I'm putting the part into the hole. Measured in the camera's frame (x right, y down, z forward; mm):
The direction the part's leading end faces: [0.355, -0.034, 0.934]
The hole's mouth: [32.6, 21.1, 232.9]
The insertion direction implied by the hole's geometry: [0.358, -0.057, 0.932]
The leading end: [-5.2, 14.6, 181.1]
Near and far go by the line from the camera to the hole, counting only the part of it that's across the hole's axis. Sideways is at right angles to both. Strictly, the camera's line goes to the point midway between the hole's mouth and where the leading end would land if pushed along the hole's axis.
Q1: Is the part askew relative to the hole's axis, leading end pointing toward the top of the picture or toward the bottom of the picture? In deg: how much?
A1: down, 1°
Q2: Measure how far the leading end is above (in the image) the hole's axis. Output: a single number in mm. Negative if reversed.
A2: 16
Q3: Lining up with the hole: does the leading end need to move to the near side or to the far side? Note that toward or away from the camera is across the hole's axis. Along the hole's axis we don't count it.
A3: near side
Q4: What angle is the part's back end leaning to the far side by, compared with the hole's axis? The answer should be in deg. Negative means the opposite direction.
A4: -1
